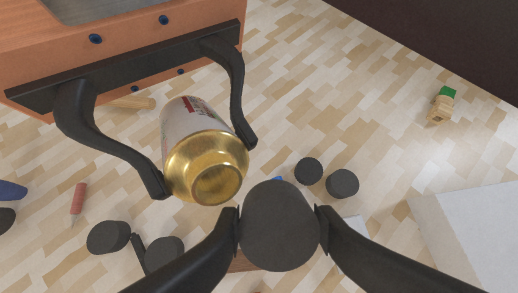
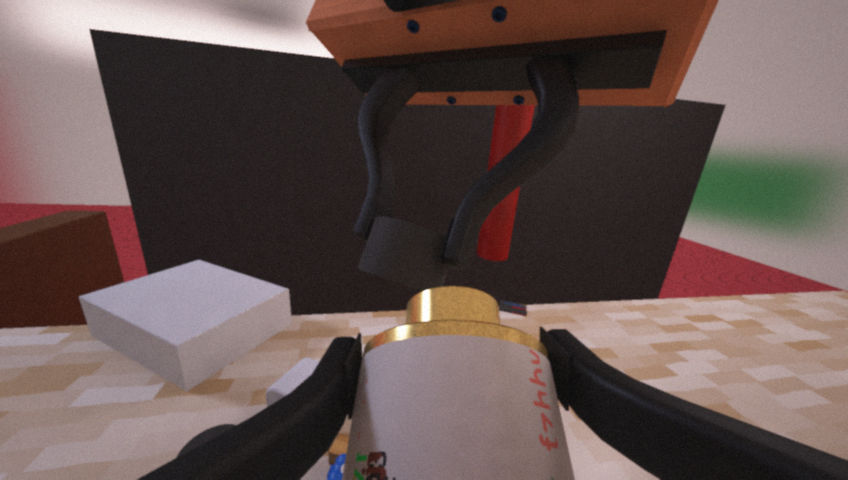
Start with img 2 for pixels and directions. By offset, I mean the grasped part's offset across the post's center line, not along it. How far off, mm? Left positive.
18.3 mm
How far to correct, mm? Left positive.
-18.3 mm
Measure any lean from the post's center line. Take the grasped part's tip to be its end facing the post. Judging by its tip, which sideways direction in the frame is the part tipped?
Left
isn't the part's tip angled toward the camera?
no
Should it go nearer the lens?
Yes
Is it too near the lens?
No
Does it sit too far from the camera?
Yes.
